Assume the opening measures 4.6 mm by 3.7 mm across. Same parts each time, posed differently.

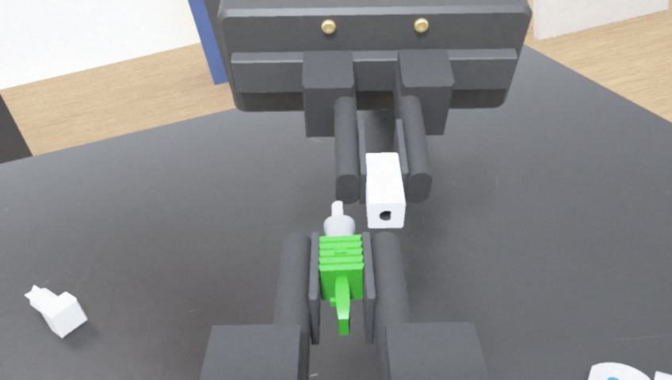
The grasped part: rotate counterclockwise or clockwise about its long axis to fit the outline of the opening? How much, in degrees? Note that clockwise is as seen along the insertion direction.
clockwise, 2°

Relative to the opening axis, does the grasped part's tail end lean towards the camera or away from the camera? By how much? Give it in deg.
towards, 5°

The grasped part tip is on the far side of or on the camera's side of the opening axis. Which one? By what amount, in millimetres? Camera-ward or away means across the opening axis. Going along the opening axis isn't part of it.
camera's side, 6 mm

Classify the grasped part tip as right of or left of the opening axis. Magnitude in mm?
left, 14 mm

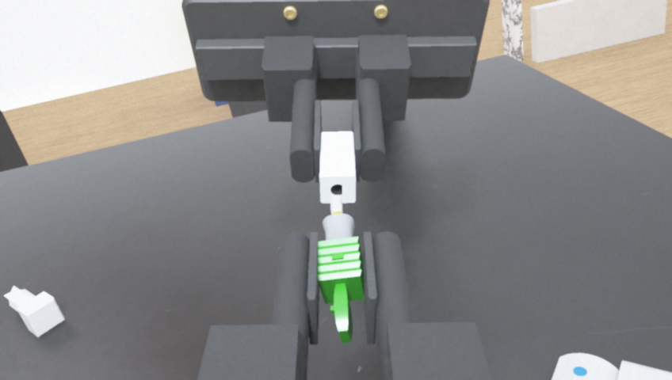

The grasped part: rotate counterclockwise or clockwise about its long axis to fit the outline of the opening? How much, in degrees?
clockwise, 8°

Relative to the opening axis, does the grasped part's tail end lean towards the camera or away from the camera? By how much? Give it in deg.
away, 6°

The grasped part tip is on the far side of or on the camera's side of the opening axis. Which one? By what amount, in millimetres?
camera's side, 3 mm

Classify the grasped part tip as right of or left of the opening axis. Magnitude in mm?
0 mm

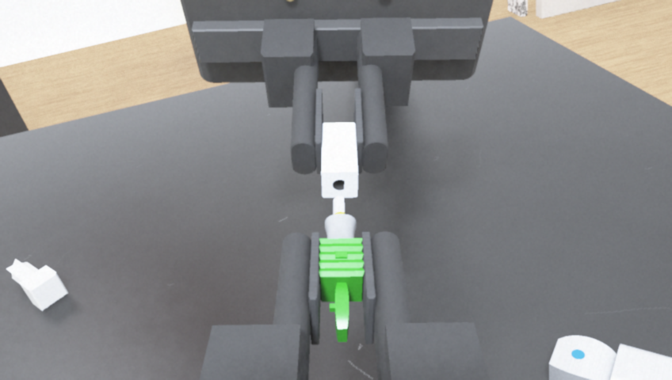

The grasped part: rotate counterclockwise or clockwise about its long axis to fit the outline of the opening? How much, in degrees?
0°

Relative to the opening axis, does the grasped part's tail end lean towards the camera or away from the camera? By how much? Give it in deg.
0°

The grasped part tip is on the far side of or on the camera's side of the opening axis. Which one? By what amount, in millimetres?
0 mm

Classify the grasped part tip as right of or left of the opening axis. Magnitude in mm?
0 mm

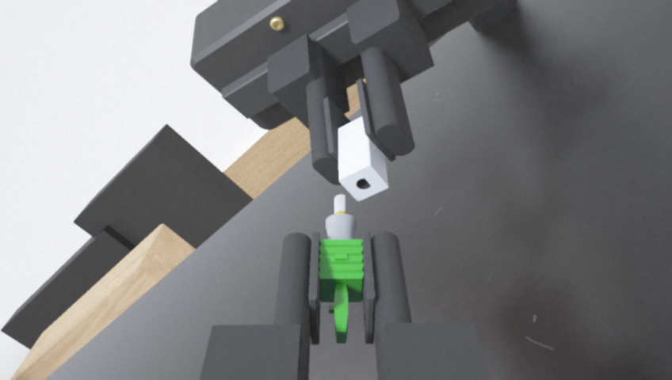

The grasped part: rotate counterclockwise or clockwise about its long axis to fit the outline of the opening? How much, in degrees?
counterclockwise, 33°

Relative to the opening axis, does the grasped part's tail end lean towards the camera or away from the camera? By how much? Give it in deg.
away, 2°

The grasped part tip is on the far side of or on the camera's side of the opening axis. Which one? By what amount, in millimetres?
far side, 3 mm

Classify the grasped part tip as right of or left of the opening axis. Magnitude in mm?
left, 7 mm

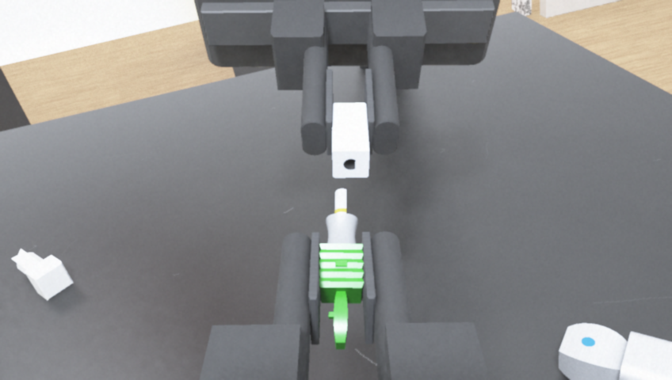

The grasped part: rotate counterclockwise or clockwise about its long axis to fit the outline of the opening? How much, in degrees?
0°

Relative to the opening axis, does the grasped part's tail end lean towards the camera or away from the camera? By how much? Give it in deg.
away, 13°

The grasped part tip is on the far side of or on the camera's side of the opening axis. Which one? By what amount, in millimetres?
far side, 1 mm

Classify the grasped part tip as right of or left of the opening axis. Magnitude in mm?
left, 3 mm

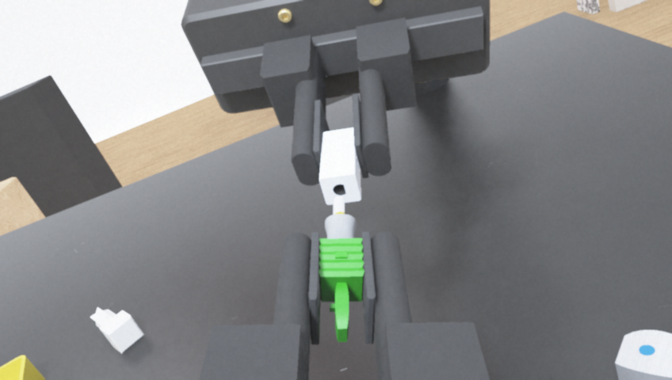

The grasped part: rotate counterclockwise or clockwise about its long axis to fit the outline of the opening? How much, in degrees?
counterclockwise, 11°

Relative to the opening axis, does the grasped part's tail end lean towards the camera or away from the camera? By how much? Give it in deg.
away, 3°

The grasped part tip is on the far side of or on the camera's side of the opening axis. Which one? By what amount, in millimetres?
0 mm

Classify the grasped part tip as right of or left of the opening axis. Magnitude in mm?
0 mm

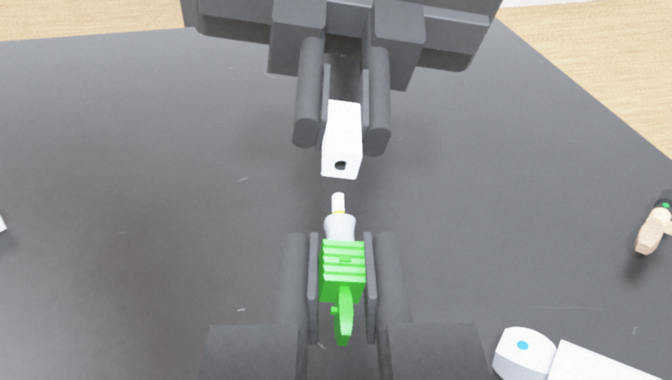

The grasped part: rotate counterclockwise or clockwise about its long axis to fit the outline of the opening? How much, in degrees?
clockwise, 1°

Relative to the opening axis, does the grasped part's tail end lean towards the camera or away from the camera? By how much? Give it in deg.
away, 1°

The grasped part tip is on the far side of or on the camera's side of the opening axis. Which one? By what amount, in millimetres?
far side, 1 mm

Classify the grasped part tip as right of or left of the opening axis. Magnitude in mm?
left, 1 mm

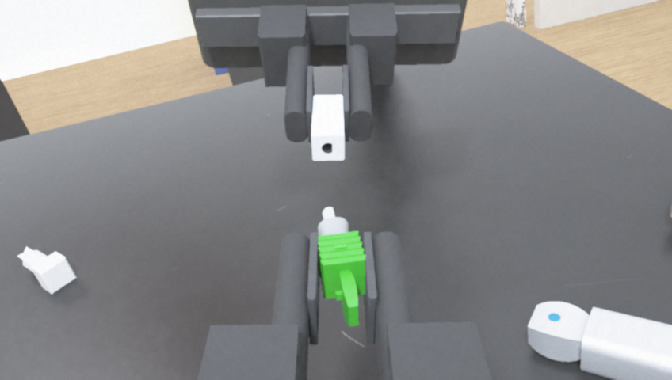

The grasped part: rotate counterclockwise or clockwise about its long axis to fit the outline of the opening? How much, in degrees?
clockwise, 1°

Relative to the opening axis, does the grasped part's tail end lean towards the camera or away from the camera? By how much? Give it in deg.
towards, 13°

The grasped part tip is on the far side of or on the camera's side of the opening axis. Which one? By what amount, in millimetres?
far side, 1 mm

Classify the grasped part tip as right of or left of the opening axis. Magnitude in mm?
0 mm
